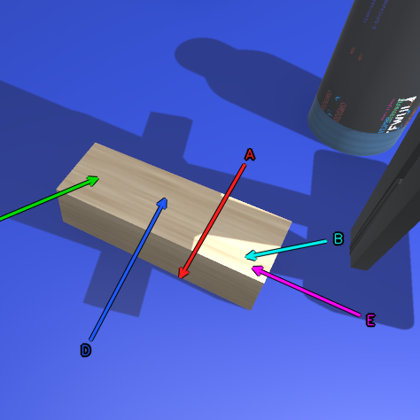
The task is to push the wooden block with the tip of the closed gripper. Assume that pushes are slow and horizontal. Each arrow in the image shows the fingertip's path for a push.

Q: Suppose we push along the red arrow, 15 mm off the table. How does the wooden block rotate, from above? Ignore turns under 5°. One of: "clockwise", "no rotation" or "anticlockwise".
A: clockwise
